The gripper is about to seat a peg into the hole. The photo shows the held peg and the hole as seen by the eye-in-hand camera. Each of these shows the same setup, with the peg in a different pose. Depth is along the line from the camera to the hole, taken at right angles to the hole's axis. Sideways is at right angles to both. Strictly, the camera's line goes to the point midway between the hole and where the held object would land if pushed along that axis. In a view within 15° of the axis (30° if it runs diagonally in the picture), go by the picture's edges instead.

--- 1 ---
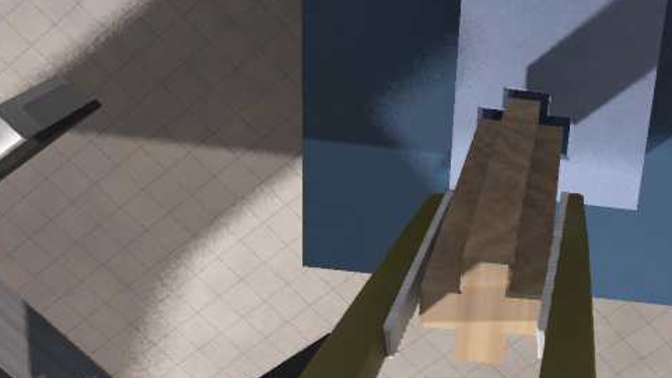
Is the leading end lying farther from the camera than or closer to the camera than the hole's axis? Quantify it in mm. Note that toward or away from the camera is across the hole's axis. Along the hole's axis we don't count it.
Closer, 4 mm

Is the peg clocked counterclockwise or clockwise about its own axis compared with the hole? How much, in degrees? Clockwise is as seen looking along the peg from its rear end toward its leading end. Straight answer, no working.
Clockwise, 0.6 degrees

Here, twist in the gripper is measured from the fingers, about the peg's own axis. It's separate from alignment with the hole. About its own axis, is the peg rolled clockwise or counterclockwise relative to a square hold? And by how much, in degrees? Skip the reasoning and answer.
Clockwise, 7.6 degrees
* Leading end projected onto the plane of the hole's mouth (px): (526,116)
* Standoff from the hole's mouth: 10 mm

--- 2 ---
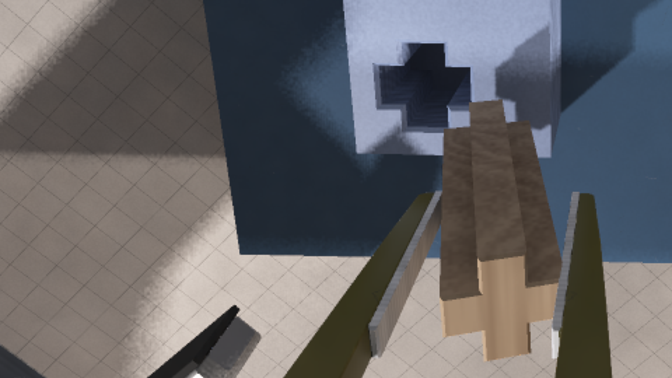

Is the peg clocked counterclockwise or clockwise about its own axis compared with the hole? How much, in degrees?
Counterclockwise, 1.1 degrees

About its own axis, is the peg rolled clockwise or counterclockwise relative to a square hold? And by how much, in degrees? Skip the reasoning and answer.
Clockwise, 0.1 degrees

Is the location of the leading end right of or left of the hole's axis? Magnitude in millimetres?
Right, 17 mm
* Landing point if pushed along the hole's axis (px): (495,120)
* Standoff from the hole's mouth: 9 mm

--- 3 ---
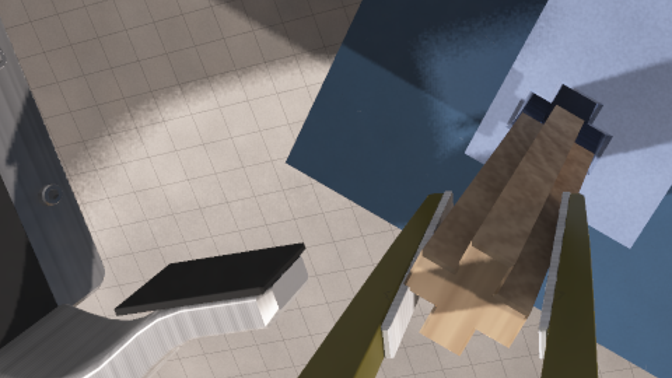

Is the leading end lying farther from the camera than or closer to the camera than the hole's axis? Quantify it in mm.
0 mm

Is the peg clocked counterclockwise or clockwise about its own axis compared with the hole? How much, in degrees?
0.0 degrees

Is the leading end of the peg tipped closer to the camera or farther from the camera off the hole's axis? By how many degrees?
0.0 degrees

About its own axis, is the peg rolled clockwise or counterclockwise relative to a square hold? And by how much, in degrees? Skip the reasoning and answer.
Clockwise, 29.2 degrees

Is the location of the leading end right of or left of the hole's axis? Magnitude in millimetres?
0 mm
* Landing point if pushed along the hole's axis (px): (559,130)
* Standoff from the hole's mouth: 8 mm

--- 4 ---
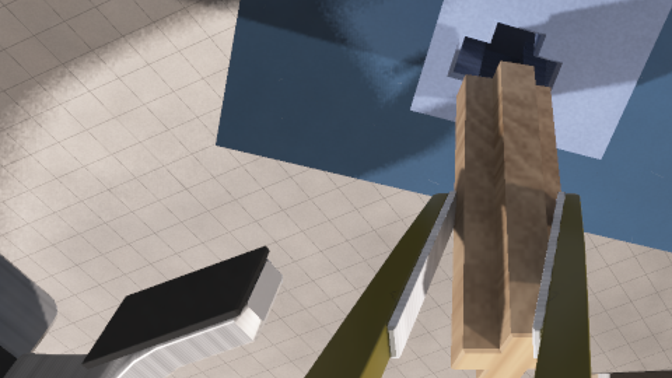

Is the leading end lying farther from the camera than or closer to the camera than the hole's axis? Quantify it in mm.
Farther, 1 mm

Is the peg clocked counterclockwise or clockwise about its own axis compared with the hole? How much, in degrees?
Clockwise, 1.0 degrees

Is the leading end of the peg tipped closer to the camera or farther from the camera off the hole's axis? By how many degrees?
Closer, 14.9 degrees

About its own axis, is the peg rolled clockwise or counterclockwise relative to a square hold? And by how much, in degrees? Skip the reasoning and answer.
Clockwise, 24.1 degrees

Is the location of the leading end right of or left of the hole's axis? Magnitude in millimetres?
0 mm
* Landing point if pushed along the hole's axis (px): (506,72)
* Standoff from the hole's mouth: 7 mm

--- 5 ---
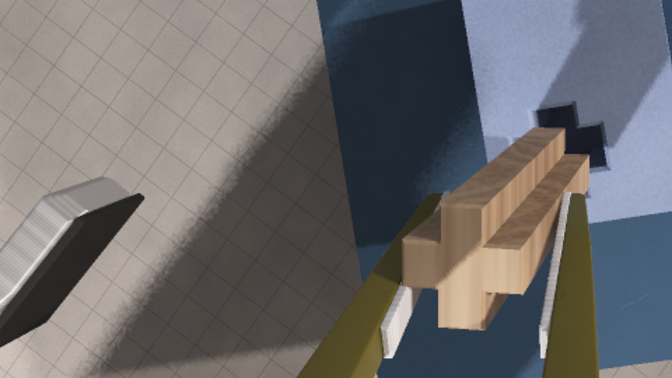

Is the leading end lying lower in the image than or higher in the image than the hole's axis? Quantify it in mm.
Lower, 2 mm

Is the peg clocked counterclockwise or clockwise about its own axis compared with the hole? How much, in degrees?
Clockwise, 10.0 degrees

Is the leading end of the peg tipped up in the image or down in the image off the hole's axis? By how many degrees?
Up, 0.7 degrees

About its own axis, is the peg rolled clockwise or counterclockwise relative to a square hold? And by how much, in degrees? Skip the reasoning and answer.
Clockwise, 0.3 degrees

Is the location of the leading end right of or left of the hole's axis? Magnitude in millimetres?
Left, 1 mm
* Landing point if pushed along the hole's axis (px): (553,161)
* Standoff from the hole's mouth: 6 mm

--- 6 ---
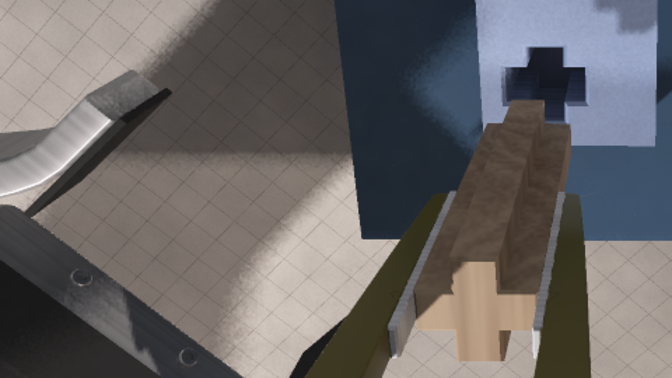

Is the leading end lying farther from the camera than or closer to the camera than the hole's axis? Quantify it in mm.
0 mm

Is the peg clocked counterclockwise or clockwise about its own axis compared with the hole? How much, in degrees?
0.0 degrees

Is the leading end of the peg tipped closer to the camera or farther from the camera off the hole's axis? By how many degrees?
0.0 degrees

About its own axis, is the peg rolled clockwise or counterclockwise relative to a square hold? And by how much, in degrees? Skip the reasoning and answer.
0.0 degrees

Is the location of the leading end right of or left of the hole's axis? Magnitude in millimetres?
0 mm
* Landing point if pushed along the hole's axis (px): (545,86)
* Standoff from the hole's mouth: 28 mm

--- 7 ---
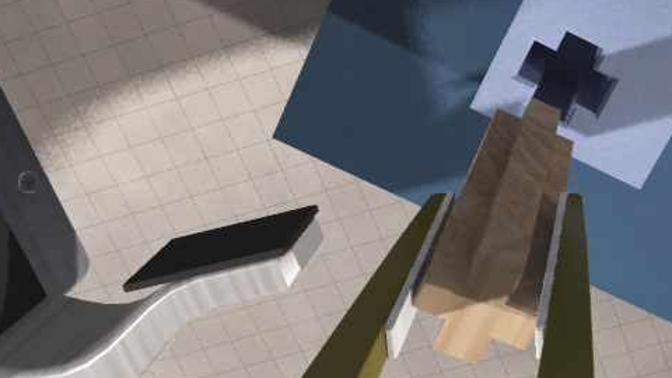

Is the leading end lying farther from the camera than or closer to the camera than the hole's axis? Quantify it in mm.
Farther, 11 mm

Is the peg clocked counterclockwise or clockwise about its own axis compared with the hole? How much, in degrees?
Counterclockwise, 1.6 degrees

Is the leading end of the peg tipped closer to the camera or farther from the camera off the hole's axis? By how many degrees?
Closer, 1.8 degrees

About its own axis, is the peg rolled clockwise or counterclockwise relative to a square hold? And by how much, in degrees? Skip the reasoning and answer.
Clockwise, 25.7 degrees

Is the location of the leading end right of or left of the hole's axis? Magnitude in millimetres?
Left, 3 mm
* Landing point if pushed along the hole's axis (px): (537,115)
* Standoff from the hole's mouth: 12 mm
